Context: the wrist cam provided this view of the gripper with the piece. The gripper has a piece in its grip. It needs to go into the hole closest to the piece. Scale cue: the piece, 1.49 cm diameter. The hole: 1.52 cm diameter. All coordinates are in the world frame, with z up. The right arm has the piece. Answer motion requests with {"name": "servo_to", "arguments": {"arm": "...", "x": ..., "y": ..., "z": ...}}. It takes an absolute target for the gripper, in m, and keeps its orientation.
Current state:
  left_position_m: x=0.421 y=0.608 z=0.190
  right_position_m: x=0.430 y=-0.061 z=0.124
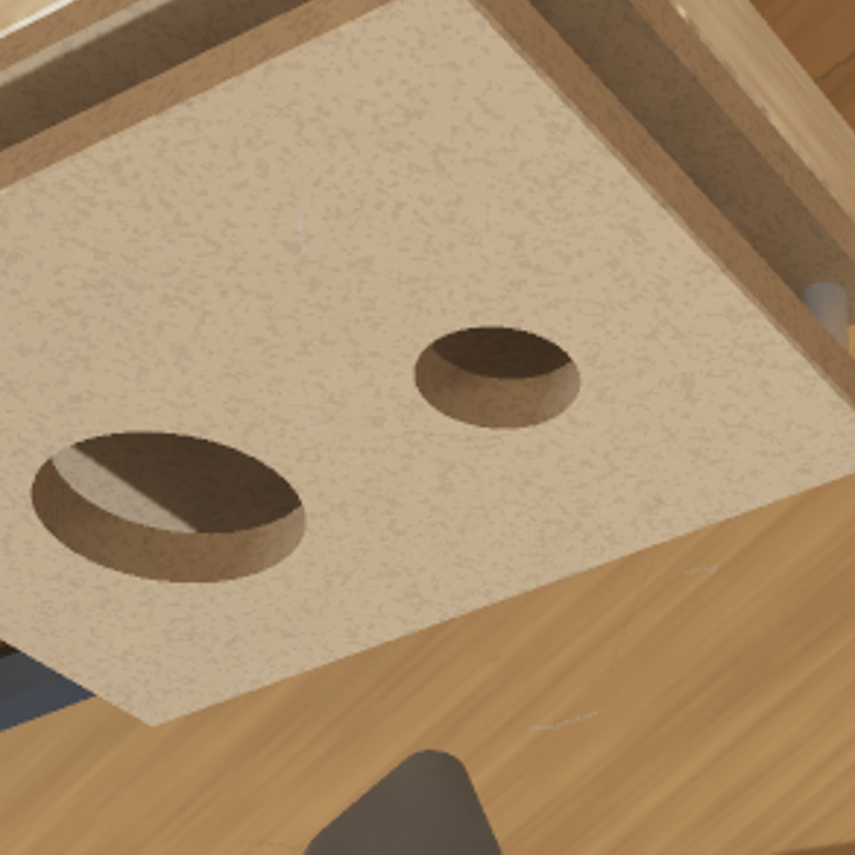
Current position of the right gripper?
x=0.430 y=-0.061 z=0.124
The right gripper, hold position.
{"name": "servo_to", "arguments": {"arm": "right", "x": 0.430, "y": -0.061, "z": 0.124}}
